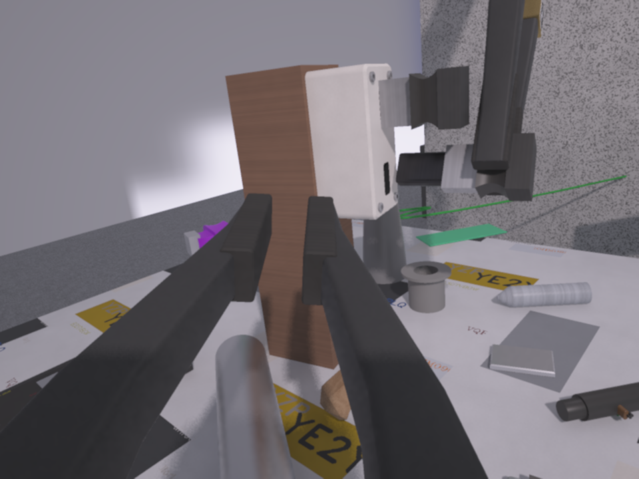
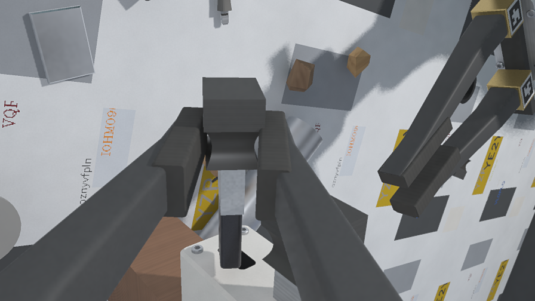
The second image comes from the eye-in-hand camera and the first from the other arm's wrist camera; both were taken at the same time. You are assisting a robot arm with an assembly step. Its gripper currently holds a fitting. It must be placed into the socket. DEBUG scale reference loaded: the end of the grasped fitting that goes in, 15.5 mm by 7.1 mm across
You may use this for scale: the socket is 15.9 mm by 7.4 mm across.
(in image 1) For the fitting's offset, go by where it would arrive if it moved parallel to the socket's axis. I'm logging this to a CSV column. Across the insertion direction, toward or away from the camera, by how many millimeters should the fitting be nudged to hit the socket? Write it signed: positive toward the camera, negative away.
4.8
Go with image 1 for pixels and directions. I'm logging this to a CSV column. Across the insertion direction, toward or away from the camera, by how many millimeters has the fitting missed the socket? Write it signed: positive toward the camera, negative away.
-4.8
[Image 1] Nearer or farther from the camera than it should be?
farther
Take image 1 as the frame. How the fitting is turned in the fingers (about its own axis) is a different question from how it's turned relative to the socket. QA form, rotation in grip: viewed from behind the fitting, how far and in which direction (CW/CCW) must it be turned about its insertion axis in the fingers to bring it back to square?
8° CW
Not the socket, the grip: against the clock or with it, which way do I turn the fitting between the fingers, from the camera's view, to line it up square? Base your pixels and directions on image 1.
with
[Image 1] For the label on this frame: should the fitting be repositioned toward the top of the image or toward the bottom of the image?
Bottom
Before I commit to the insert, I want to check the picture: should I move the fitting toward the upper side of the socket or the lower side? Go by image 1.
Move it toward the lower side in the picture.
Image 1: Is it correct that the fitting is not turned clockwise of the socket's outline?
No
